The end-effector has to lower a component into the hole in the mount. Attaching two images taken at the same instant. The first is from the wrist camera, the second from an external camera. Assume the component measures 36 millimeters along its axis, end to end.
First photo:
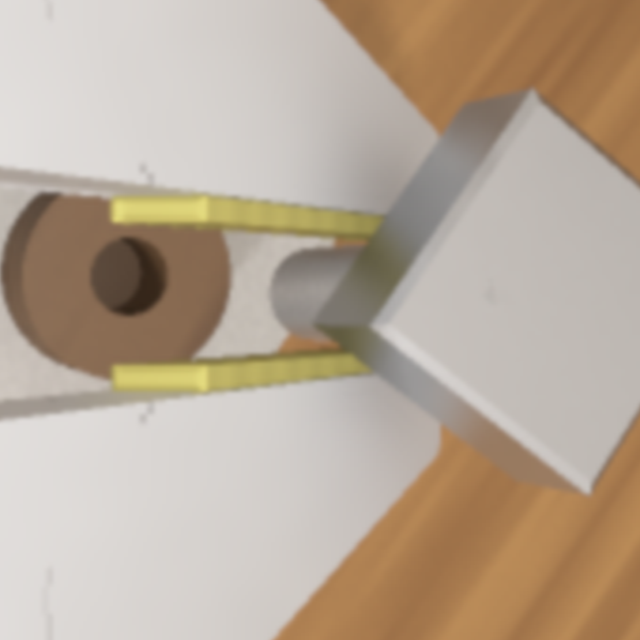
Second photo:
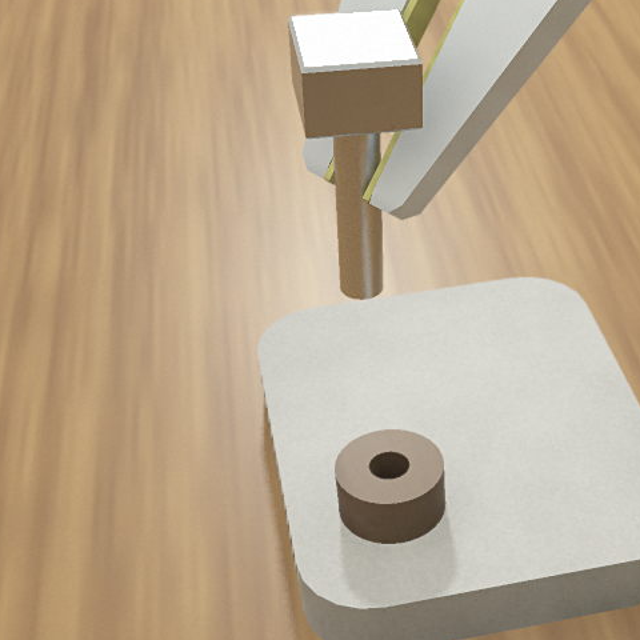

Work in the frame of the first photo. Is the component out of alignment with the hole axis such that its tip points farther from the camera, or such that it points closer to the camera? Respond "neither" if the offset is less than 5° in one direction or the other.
neither
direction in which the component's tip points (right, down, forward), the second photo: [-0.02, 0.74, 0.67]
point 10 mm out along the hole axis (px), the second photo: (385, 416)
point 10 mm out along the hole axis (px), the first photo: (163, 281)
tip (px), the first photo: (313, 293)
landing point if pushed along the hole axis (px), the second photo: (377, 475)
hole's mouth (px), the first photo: (129, 276)
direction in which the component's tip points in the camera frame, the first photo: [-0.44, 0.00, 0.90]
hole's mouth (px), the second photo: (389, 465)

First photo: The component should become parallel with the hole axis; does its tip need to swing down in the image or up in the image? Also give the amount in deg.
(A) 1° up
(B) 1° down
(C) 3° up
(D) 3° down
C

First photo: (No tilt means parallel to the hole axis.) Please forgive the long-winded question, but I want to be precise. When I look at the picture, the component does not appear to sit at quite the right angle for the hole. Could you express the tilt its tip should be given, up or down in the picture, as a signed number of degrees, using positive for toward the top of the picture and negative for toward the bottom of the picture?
+3°
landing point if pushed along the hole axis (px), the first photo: (164, 273)

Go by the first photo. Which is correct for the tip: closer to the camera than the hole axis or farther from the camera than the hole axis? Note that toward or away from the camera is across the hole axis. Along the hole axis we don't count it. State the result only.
farther

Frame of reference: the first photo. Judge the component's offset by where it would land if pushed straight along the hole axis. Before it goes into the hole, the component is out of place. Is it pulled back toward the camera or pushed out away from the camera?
Pushed out
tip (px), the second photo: (361, 286)
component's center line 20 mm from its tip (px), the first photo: (434, 293)

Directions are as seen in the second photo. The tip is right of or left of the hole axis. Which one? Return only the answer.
left

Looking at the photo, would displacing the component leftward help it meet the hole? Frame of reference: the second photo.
No
